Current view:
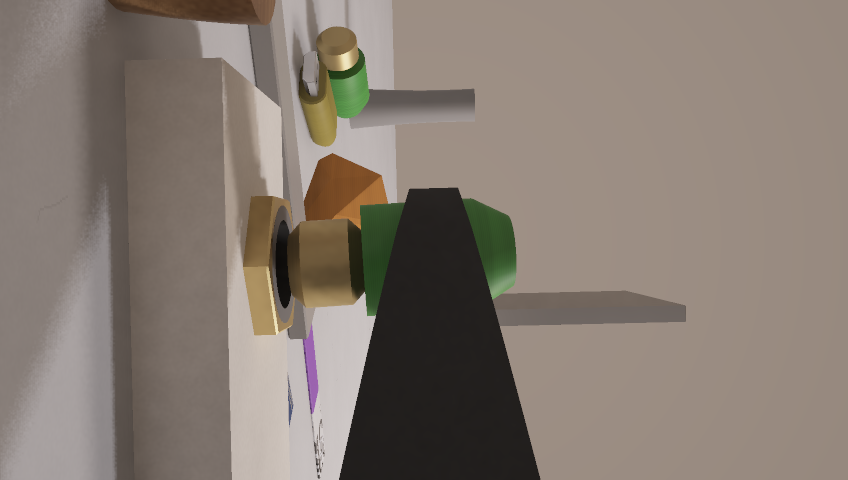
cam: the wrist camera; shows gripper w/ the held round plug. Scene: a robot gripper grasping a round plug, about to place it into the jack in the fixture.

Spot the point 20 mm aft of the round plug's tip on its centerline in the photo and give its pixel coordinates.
(394, 258)

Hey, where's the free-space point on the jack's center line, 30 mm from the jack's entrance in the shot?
(437, 260)

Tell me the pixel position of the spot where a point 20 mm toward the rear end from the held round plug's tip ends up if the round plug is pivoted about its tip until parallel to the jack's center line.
(394, 262)

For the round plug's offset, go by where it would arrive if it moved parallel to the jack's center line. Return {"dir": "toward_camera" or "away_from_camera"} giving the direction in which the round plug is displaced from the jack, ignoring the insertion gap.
{"dir": "toward_camera"}

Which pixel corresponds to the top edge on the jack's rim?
(283, 220)

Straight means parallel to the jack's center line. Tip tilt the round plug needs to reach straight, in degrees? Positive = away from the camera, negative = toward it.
+5°

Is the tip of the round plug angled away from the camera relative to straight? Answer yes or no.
no

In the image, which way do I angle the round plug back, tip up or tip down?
Tip up

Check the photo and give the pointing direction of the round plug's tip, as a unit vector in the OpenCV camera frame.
[-1.00, 0.07, -0.06]

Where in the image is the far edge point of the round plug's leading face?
(294, 265)

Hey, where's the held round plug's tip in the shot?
(291, 265)

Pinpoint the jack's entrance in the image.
(284, 264)

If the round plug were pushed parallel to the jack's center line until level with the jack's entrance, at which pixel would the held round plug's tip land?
(282, 265)

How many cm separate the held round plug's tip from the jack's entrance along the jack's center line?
0.17 cm
